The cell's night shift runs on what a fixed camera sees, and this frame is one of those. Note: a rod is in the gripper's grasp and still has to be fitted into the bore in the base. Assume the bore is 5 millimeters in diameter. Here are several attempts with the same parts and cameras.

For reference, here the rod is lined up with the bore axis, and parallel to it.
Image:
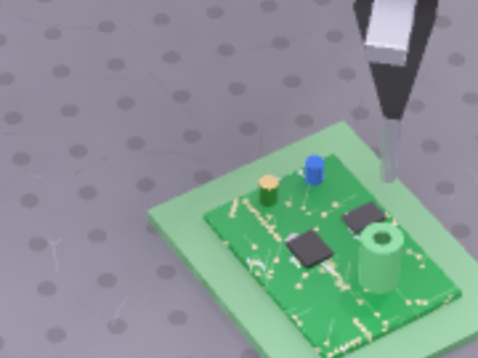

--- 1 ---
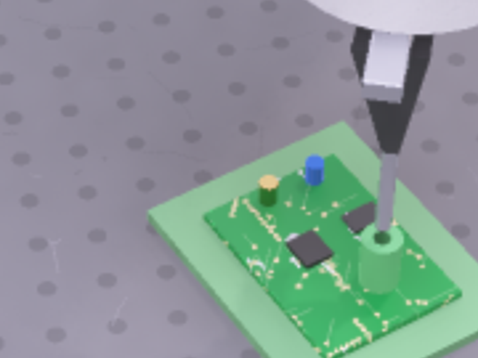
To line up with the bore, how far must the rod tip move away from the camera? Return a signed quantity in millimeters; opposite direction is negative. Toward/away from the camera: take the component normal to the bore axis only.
0.0
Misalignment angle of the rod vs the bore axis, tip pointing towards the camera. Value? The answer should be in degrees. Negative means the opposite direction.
+15
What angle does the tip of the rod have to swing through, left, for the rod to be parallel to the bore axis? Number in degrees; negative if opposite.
-1
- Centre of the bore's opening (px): (382, 237)
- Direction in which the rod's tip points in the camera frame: [-0.03, 0.85, 0.53]

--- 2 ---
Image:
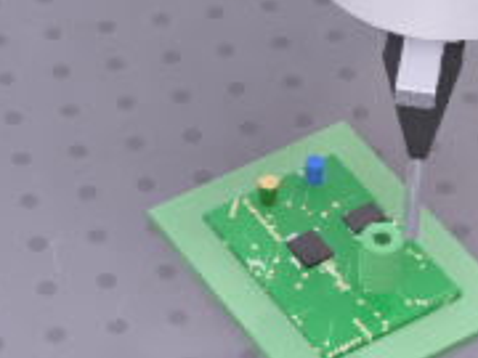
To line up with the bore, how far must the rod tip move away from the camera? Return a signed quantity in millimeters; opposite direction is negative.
+0.7
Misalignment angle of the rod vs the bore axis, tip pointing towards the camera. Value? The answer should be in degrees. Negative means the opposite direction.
+20
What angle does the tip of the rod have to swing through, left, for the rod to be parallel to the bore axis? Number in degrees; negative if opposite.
0
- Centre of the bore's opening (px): (382, 237)
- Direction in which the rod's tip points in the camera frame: [-0.05, 0.89, 0.46]

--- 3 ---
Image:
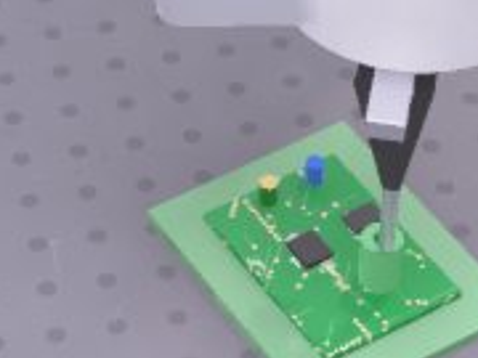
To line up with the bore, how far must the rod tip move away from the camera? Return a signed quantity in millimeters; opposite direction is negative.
+3.7
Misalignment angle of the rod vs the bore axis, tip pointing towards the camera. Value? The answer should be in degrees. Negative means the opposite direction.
+1
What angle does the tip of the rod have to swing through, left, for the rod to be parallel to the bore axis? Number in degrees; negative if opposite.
0
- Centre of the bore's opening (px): (382, 237)
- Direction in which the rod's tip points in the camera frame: [0.01, 0.70, 0.71]

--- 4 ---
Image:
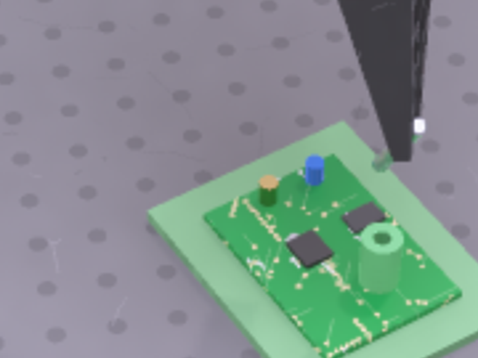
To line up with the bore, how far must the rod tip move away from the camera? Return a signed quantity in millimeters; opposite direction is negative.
-0.1
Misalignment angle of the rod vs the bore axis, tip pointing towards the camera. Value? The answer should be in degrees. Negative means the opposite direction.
-29
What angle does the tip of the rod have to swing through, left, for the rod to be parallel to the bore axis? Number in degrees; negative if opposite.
-12
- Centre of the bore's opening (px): (382, 237)
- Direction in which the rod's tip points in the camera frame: [-0.13, 0.23, 0.96]

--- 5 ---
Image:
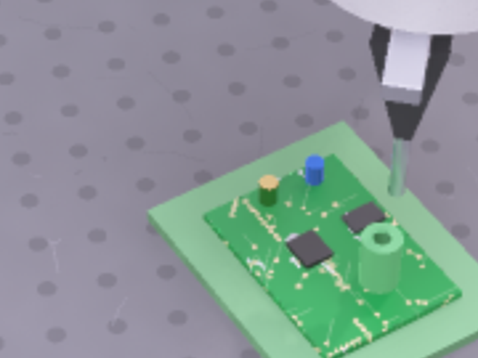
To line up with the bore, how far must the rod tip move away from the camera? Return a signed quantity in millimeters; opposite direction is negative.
-7.6
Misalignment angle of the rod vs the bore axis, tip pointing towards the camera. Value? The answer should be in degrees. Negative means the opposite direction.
-3
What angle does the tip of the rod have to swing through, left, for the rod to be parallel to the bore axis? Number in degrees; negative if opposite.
-1
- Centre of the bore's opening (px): (382, 237)
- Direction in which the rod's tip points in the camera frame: [0.00, 0.65, 0.76]

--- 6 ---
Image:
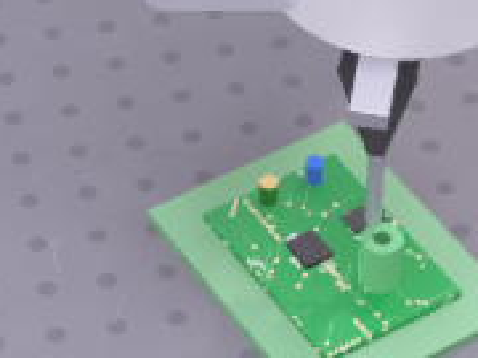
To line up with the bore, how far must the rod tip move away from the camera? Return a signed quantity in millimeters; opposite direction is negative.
-3.1
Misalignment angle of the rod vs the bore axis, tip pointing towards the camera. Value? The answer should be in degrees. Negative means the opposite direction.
+8
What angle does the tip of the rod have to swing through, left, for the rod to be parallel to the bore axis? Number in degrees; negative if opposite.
+1
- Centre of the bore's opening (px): (382, 237)
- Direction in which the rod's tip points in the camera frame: [0.02, 0.79, 0.62]

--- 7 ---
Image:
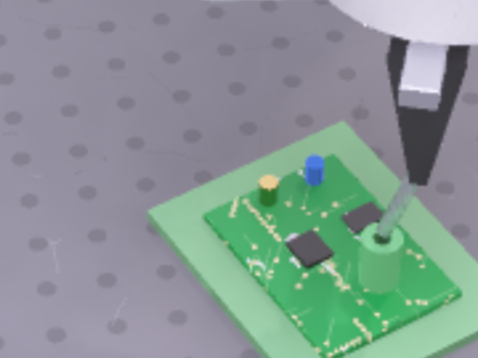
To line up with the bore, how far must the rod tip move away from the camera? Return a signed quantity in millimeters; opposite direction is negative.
-1.4
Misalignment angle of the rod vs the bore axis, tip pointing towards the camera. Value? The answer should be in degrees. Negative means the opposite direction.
-1
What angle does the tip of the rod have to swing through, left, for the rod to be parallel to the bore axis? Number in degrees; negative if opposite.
-16
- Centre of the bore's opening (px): (382, 237)
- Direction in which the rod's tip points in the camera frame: [-0.26, 0.62, 0.74]
